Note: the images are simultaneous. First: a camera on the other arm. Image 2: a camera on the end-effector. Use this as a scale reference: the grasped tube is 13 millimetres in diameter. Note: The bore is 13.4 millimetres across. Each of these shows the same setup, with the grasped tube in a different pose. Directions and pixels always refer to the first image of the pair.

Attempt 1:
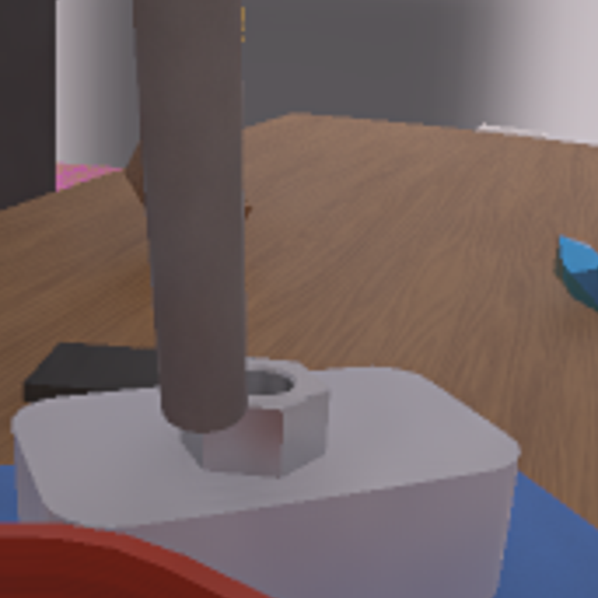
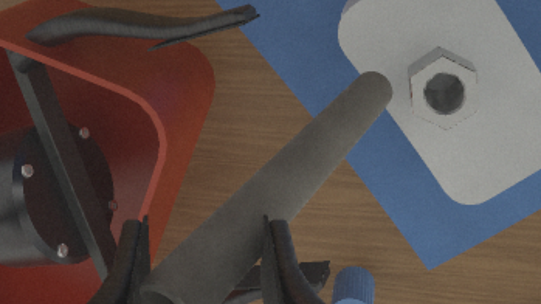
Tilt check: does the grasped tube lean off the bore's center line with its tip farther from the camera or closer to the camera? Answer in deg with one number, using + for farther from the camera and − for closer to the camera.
16
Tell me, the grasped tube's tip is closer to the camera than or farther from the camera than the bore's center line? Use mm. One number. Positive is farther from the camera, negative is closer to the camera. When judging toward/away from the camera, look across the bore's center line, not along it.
-22.5
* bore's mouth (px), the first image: (254, 379)
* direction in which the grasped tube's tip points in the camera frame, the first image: [0.00, 0.80, 0.60]
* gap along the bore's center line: 4.3 mm

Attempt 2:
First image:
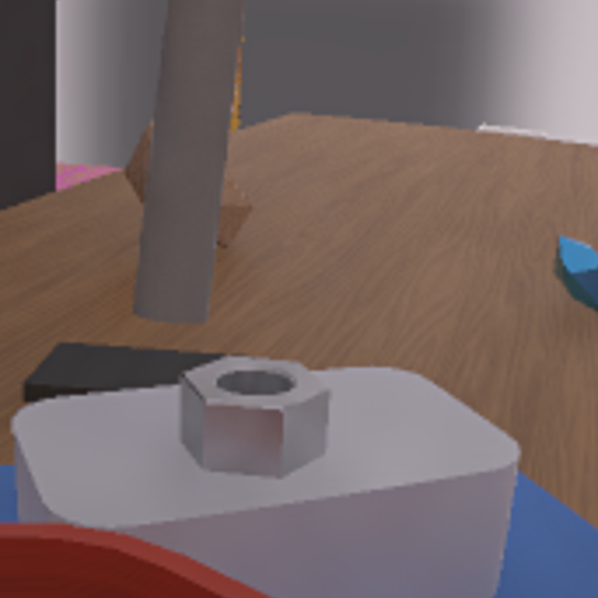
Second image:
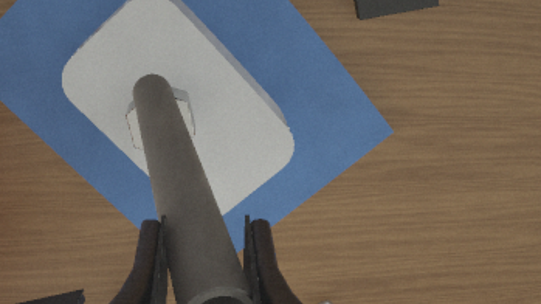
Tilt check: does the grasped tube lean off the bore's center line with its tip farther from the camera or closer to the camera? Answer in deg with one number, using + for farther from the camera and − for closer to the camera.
-7
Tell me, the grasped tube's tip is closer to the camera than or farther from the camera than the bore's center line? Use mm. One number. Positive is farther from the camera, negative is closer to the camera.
3.9
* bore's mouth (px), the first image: (254, 379)
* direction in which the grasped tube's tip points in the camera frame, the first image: [-0.12, 0.97, 0.23]
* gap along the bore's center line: 9.9 mm

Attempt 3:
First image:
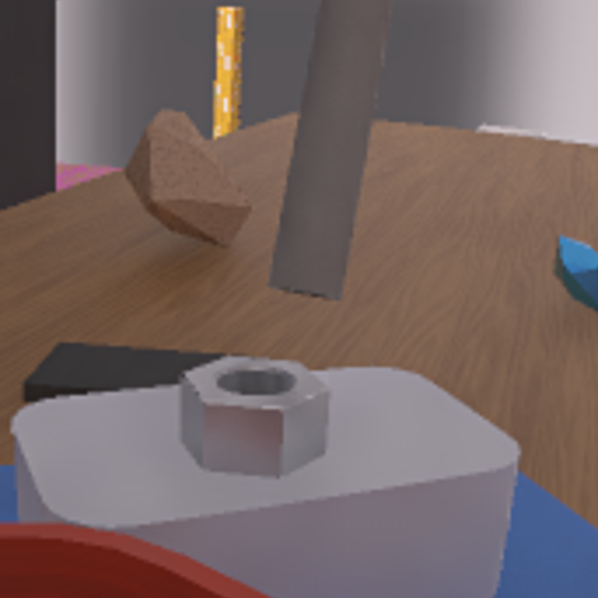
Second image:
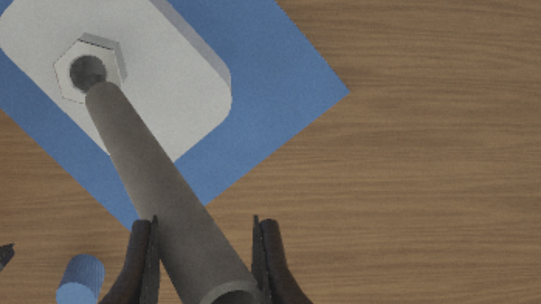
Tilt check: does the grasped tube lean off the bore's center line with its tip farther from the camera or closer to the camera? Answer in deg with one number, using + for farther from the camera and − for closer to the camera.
-19
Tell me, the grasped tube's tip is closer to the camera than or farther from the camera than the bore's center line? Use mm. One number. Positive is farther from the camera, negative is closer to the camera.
6.3
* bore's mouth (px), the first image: (254, 379)
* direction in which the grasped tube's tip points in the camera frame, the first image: [-0.18, 0.98, 0.03]
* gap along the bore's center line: 14.1 mm
